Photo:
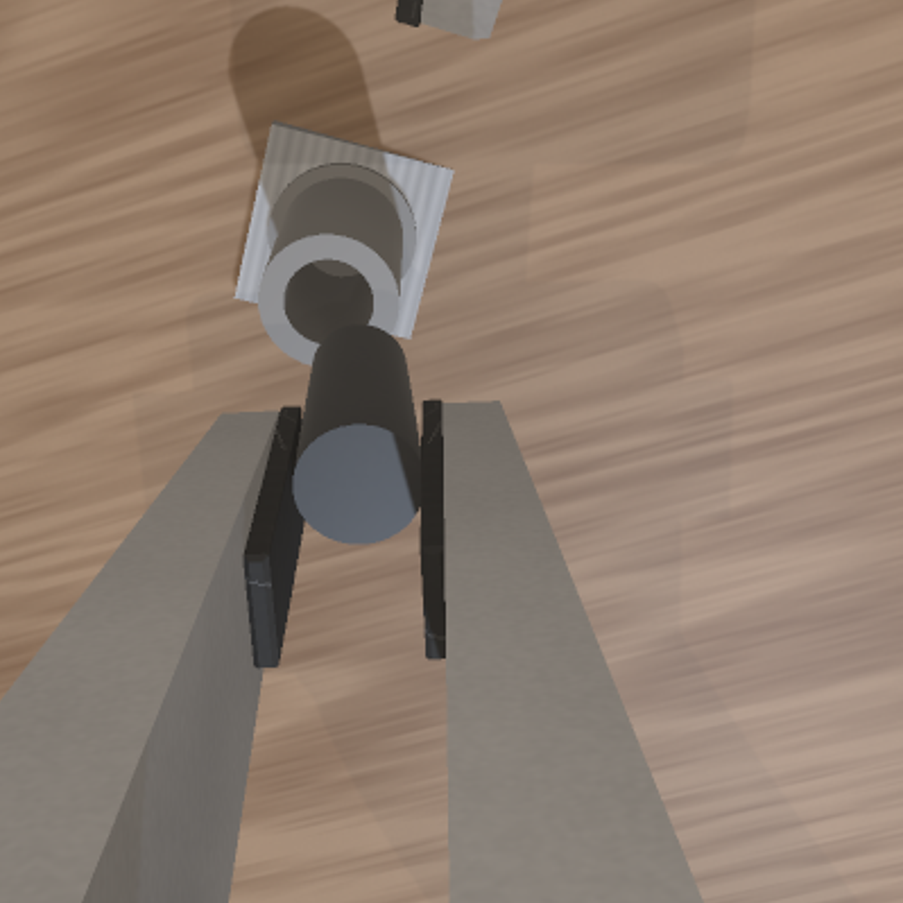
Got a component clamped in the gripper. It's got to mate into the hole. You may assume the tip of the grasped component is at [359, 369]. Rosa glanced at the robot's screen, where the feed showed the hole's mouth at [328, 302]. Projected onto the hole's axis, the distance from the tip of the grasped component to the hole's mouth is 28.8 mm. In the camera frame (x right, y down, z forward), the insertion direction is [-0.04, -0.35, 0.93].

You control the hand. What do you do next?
Swing the component's back end 2° to the left, pivoting on its leading end. Move the component 5.1 mm to the left and 2.4 mm further from the camera. Then guide it straight in.

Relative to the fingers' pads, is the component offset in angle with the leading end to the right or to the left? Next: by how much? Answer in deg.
3° left
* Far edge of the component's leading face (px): [352, 412]
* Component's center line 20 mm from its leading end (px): [359, 438]
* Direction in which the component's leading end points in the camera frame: [-0.09, -0.35, 0.93]
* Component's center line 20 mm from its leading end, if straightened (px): [350, 438]
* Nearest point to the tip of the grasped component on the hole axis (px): [312, 380]
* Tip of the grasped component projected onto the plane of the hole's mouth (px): [369, 292]
